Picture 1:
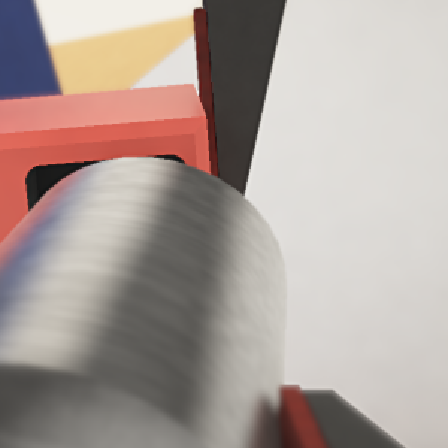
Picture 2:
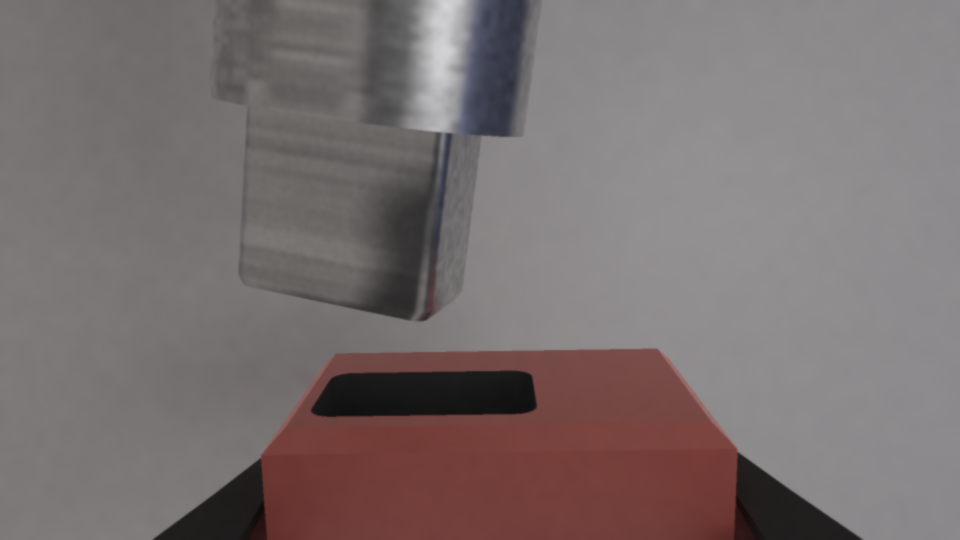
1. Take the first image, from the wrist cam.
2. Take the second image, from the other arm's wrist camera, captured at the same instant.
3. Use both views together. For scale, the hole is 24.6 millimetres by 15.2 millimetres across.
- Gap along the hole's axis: 11.9 mm
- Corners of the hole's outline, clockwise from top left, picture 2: (334, 373), (531, 370), (538, 414), (305, 417)
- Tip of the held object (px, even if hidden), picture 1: (166, 231)
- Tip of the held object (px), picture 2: (352, 290)
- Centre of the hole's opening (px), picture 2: (427, 391)
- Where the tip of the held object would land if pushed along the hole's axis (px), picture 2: (357, 391)
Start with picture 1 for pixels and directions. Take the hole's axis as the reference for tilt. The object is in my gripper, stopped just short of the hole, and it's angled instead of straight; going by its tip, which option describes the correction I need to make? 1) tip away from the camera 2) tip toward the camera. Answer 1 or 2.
2
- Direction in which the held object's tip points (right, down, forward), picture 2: [-0.12, 0.97, 0.23]
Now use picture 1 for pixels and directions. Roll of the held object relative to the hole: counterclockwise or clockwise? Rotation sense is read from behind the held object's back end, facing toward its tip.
Clockwise
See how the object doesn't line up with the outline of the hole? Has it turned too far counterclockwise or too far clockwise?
clockwise
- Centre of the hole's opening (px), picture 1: (108, 207)
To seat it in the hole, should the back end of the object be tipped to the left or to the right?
right
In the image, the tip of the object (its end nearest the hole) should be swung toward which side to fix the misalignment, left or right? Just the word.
left
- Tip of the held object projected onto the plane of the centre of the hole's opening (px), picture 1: (162, 207)
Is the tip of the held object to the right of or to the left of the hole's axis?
Right
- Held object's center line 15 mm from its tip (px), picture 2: (364, 158)
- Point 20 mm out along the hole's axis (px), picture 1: (108, 248)
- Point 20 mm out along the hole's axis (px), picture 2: (421, 219)
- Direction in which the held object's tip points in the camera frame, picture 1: [0.22, -0.18, 0.96]
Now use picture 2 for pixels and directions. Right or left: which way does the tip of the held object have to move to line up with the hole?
Right
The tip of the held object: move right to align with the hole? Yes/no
Yes
